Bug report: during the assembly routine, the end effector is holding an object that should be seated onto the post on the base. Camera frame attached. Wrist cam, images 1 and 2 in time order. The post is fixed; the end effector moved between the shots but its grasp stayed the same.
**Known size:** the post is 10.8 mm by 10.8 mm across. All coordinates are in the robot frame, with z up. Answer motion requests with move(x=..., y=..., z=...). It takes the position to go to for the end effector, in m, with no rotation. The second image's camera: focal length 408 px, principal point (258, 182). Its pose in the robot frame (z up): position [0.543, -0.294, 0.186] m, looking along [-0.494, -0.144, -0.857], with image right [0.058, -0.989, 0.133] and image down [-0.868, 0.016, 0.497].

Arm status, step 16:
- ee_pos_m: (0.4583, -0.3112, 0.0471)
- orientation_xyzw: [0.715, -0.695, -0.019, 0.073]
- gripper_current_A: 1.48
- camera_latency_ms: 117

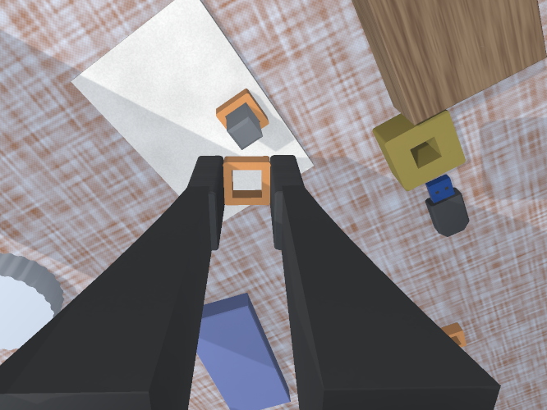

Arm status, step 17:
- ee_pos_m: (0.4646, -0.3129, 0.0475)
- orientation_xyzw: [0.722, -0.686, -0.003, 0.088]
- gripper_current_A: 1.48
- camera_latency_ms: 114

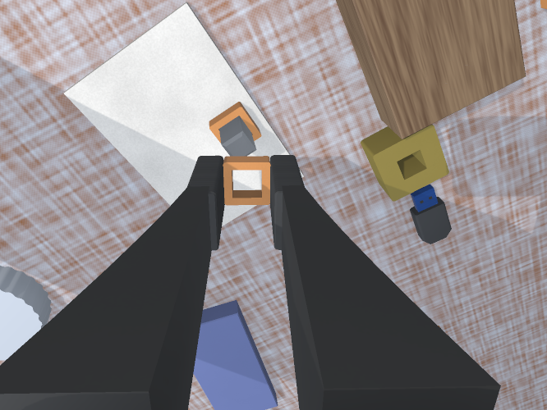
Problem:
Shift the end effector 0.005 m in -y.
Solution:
move(x=0.4646, y=-0.3179, z=0.0475)
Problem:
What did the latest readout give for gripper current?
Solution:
1.48 A
